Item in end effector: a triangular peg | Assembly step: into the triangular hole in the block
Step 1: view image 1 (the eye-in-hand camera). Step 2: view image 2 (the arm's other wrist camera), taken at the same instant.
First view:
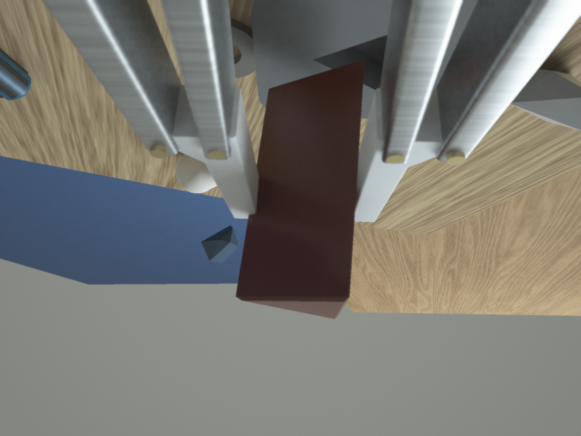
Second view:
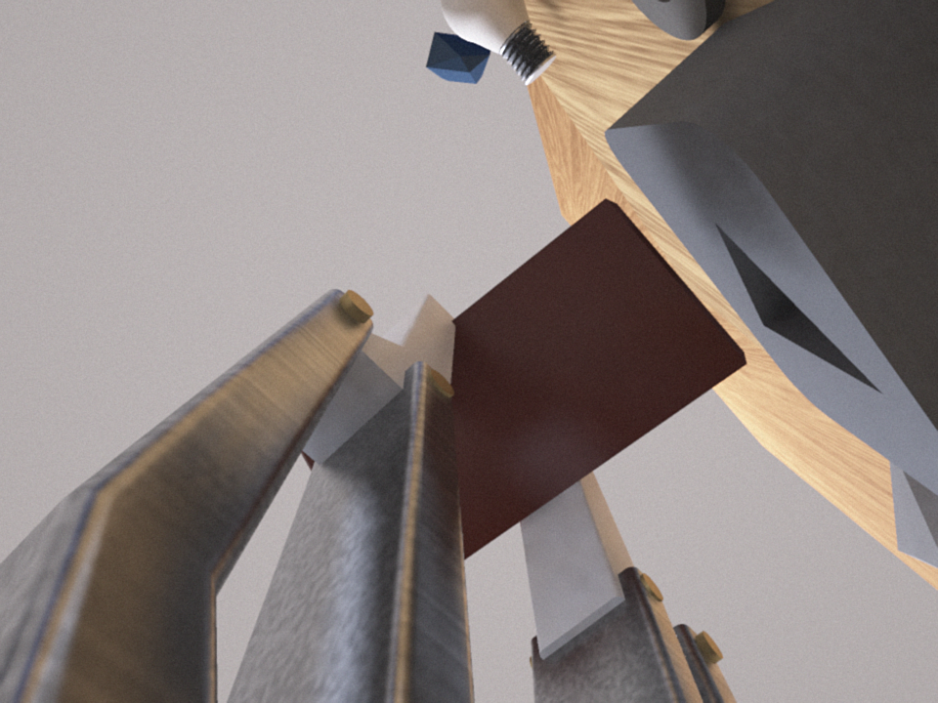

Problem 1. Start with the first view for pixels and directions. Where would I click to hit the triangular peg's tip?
[327, 90]
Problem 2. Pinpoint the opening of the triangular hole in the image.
[373, 63]
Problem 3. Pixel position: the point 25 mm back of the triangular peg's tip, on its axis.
[322, 143]
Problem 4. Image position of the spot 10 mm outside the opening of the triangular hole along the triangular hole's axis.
[373, 82]
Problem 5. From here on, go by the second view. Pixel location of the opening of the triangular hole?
[782, 312]
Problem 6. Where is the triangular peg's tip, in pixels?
[676, 286]
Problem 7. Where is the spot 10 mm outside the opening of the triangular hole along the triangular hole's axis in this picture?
[743, 342]
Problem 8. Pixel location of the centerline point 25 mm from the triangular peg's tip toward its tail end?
[582, 356]
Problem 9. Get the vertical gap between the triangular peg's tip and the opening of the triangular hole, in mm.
13.0
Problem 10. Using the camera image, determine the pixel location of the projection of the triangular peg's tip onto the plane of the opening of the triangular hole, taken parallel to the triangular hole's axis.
[727, 245]
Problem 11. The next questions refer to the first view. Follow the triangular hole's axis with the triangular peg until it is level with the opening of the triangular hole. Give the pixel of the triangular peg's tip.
[328, 65]
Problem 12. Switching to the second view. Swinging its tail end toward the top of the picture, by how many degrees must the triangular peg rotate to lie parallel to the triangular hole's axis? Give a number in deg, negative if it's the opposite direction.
-3
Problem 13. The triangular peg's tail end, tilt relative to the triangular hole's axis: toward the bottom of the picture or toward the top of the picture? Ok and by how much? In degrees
3° up
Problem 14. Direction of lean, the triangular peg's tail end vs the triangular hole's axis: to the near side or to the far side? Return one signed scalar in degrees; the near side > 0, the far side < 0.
1
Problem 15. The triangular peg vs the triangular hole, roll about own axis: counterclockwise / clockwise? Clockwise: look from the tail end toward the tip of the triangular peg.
Counterclockwise
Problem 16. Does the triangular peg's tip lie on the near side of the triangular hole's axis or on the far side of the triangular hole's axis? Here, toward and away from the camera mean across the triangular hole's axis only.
Near side
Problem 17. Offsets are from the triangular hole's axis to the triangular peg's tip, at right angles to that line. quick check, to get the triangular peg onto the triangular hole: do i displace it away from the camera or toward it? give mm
away from the camera, 5.7 mm
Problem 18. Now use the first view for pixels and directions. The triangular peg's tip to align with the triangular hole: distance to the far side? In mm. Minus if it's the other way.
-0.5
